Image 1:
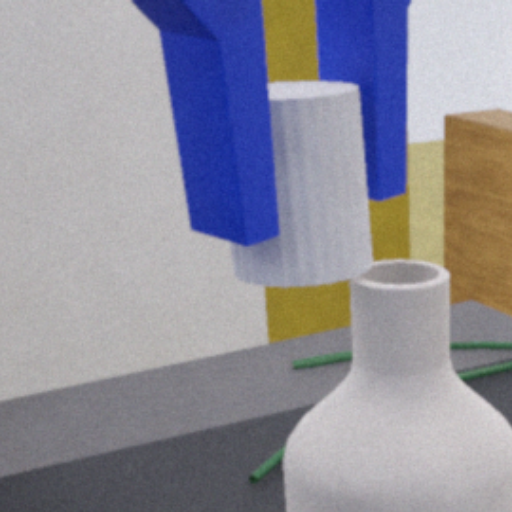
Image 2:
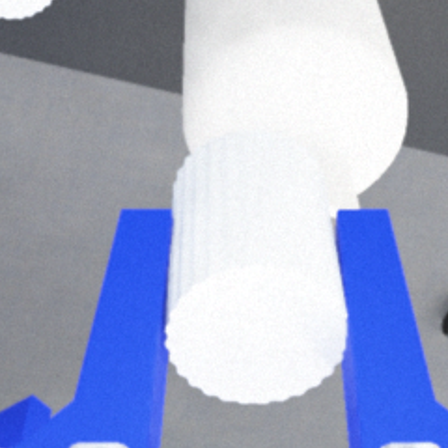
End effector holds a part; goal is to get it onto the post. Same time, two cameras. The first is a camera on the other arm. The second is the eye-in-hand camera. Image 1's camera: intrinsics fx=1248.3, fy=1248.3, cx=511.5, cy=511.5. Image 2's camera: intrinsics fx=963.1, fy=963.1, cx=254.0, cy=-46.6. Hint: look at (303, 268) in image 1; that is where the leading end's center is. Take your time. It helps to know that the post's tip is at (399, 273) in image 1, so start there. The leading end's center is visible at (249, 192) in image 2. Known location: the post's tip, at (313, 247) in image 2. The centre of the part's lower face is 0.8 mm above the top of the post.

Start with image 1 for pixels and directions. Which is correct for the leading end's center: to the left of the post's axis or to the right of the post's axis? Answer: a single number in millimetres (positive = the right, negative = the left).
-18
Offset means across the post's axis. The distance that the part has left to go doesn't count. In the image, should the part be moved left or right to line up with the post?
Right
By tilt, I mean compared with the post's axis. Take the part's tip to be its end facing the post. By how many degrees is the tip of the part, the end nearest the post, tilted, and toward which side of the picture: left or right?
3° to the right
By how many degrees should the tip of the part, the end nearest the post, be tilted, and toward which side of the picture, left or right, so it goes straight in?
3° to the left
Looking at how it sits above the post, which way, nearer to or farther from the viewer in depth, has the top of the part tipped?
Away from the viewer
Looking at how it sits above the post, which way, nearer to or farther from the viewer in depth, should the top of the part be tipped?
Toward the viewer
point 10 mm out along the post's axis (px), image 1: (398, 219)
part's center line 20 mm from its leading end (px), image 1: (292, 157)
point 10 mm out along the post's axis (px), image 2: (319, 291)
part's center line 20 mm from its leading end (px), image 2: (254, 278)
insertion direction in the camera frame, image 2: [-0.05, -0.46, 0.89]
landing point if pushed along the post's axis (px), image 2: (249, 189)
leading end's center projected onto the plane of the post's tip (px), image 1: (303, 273)
